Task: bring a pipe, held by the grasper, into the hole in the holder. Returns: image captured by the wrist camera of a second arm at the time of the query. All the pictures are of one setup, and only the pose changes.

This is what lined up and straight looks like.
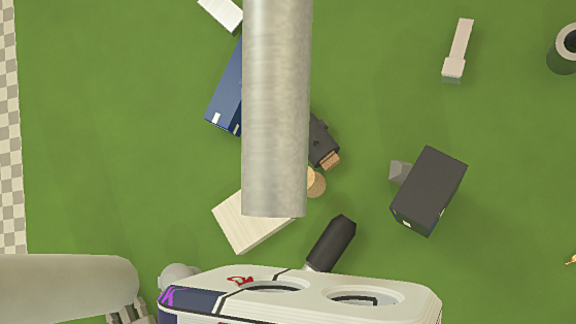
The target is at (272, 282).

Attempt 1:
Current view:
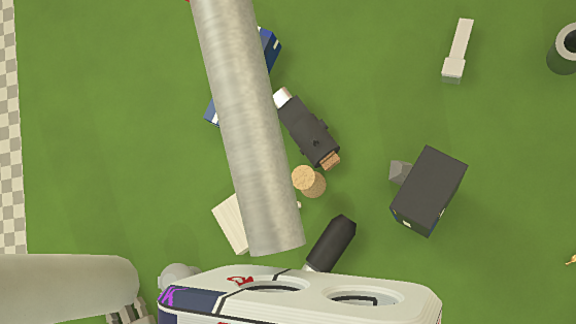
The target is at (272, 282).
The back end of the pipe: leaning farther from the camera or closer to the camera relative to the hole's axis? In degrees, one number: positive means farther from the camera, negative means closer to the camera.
+3.2
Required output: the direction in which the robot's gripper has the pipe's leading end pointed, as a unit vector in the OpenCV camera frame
[0.22, 0.97, 0.11]
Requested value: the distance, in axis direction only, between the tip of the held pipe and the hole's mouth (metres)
0.0043

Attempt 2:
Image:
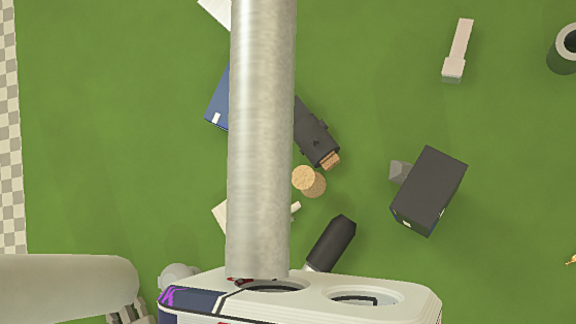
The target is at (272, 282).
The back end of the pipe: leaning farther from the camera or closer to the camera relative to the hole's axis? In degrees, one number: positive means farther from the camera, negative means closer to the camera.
+7.3
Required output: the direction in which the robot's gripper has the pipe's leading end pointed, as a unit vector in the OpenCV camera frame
[-0.03, 1.00, 0.03]
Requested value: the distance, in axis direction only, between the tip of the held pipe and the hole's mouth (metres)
0.0012

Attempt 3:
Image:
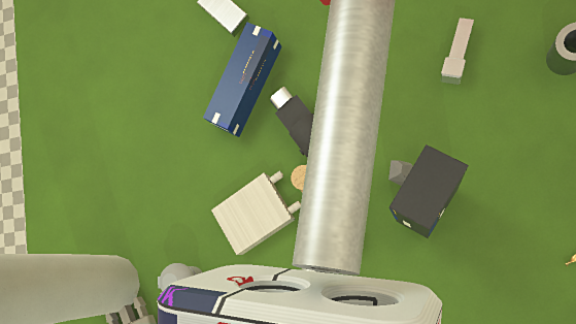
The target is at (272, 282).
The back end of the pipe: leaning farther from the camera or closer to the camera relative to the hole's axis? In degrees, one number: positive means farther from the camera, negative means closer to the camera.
+15.3
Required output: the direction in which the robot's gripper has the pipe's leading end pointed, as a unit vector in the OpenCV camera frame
[-0.14, 0.98, -0.10]
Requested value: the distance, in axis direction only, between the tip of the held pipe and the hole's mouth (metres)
0.0034

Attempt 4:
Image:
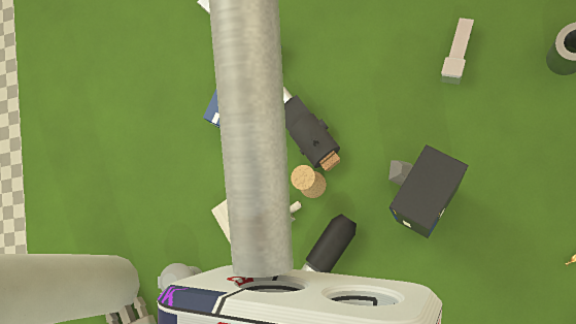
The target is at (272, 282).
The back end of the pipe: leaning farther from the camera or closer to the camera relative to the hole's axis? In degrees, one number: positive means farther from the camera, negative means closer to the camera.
-4.4
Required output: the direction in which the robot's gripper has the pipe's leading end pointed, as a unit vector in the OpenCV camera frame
[0.05, 0.97, 0.24]
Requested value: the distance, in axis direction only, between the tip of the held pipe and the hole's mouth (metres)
0.0015

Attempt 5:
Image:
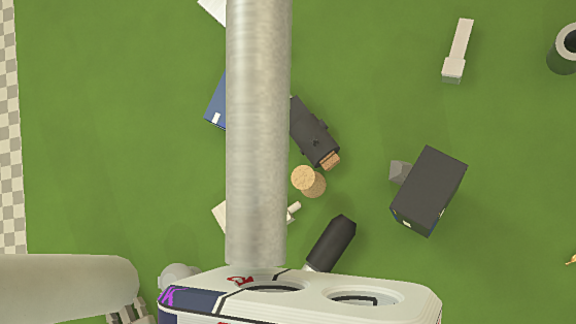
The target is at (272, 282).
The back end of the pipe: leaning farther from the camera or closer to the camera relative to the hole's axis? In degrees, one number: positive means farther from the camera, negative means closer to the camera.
0.0
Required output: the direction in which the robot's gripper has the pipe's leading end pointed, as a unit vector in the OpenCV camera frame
[-0.03, 0.99, 0.16]
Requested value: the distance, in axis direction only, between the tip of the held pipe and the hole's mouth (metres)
0.0027

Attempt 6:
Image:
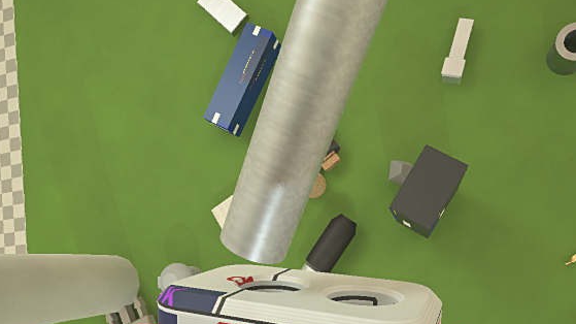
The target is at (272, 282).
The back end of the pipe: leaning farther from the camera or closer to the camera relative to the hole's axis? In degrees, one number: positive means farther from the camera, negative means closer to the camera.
-16.9
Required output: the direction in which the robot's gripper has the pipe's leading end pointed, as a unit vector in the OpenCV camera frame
[-0.34, 0.85, 0.40]
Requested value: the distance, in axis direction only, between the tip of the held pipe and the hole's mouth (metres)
0.0070
